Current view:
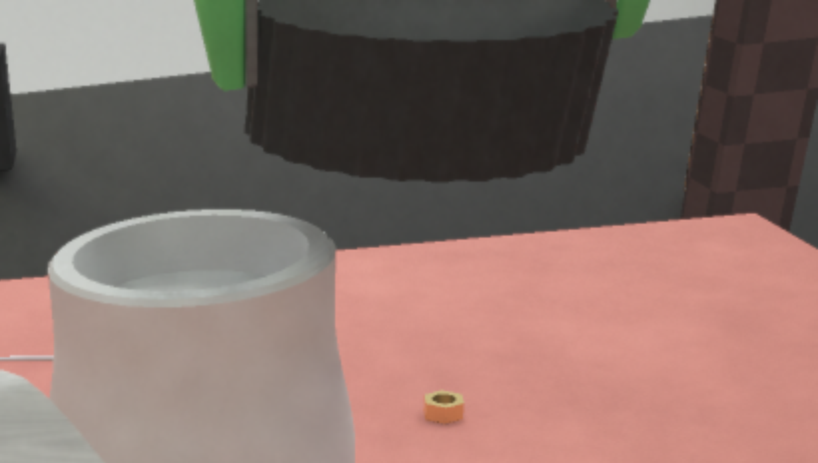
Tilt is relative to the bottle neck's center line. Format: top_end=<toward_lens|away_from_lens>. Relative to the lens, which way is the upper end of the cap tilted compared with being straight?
top_end=toward_lens
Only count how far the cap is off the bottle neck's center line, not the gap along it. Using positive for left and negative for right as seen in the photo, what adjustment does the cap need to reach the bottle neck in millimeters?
+40 mm
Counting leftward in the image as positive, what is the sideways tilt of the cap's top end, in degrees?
-6°
